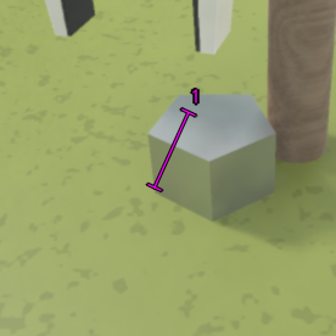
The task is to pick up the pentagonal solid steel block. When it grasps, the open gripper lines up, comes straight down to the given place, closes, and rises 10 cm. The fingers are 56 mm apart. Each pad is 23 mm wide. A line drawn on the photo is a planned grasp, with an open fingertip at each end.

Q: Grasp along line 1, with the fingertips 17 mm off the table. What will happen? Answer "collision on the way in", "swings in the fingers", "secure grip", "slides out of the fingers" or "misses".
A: secure grip
